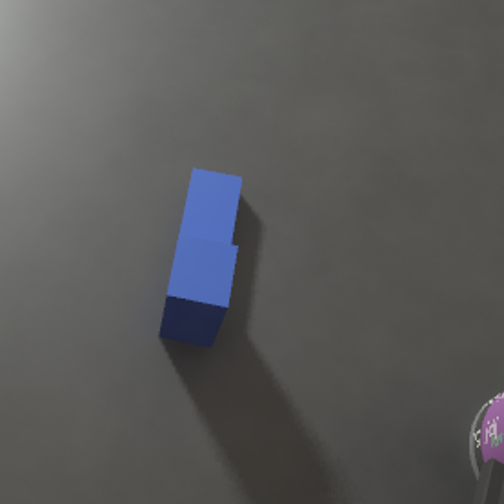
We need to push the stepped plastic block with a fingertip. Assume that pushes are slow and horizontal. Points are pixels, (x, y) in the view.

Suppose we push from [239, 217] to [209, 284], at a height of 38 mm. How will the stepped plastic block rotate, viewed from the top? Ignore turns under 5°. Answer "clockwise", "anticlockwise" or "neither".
clockwise
